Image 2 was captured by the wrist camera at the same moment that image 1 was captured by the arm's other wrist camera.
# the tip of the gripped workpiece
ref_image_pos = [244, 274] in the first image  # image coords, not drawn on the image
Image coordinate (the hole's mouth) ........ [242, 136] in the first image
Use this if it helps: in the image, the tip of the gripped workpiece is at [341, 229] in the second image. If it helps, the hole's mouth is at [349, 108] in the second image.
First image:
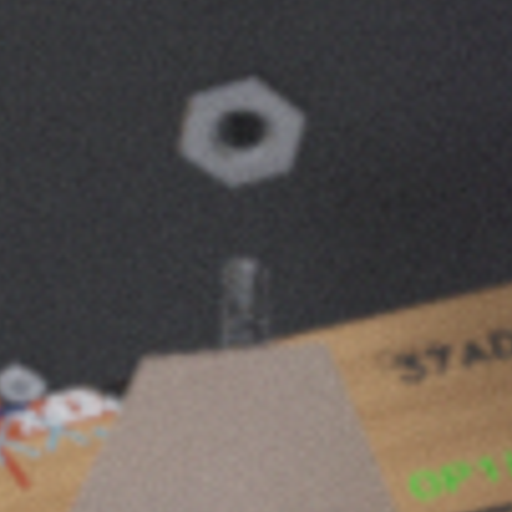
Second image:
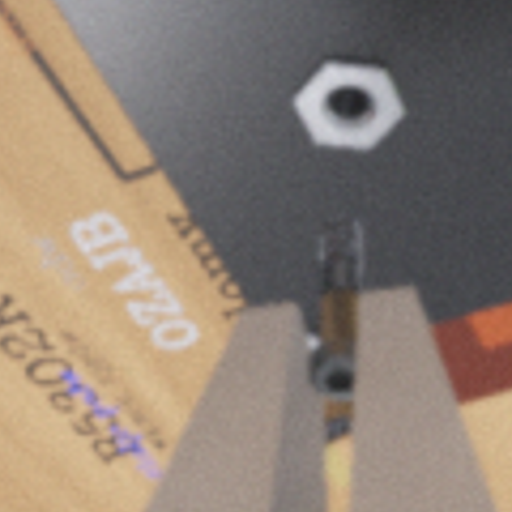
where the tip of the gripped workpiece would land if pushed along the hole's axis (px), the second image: [341, 106]
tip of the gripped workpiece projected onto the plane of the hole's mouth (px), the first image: [244, 128]

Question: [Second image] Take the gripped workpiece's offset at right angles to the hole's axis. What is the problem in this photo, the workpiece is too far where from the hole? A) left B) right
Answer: A

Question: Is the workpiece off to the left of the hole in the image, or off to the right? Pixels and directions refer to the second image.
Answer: It's off to the left.
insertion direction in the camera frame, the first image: [0.00, -0.74, 0.67]
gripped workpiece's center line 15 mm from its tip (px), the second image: [341, 311]
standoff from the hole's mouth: 26 mm
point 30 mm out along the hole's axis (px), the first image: [241, 308]
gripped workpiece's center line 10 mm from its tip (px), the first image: [244, 338]
